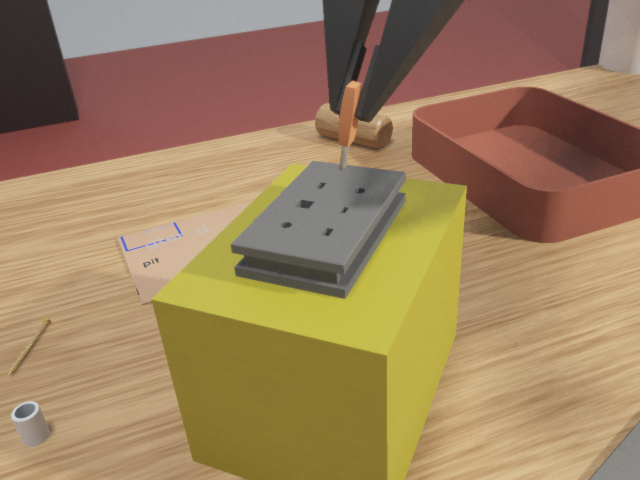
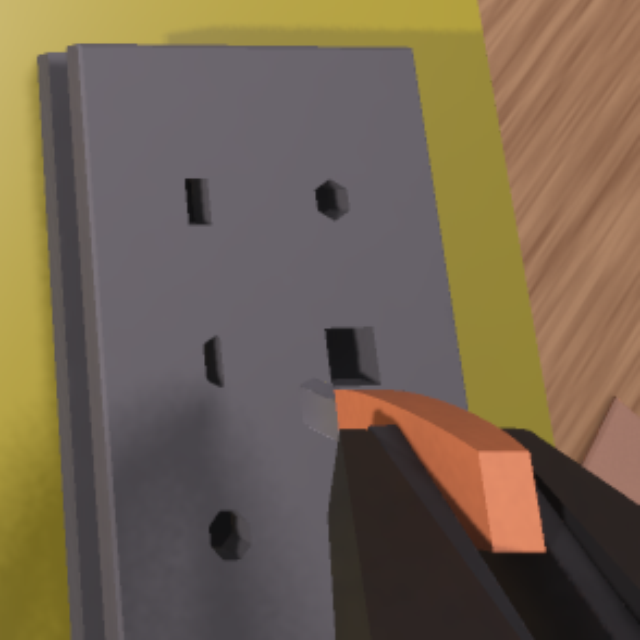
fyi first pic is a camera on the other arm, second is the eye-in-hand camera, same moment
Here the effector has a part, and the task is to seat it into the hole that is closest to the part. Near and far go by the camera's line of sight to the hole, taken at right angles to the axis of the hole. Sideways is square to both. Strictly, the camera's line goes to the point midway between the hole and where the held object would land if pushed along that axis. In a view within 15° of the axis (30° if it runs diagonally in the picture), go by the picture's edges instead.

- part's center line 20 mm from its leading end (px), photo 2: [420, 457]
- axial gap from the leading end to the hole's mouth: 17.0 mm
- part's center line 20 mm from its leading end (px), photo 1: [349, 116]
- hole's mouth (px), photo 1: [344, 210]
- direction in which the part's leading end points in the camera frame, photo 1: [-0.09, 0.80, 0.59]
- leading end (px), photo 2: [308, 404]
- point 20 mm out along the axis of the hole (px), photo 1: [342, 161]
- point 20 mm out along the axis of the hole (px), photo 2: [323, 398]
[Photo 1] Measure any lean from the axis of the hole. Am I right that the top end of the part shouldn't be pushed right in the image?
Yes
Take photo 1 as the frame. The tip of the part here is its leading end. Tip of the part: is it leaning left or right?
Left.
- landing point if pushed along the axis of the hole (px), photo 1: [344, 208]
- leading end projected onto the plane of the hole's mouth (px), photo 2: [217, 372]
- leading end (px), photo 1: [342, 167]
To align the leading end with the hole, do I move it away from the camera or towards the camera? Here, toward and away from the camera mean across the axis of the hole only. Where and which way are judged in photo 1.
towards
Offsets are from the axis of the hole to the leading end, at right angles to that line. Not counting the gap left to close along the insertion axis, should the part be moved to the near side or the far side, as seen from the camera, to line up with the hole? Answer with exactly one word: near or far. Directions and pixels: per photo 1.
near
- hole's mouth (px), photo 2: [213, 361]
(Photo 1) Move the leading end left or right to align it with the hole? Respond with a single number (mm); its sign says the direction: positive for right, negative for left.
-0.1
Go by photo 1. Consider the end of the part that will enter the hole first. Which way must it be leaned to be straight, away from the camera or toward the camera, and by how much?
Toward the camera, 4°
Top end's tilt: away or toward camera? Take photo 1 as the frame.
toward
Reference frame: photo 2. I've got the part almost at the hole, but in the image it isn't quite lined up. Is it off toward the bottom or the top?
bottom
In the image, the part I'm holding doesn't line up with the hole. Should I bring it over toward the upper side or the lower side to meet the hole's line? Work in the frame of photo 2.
upper
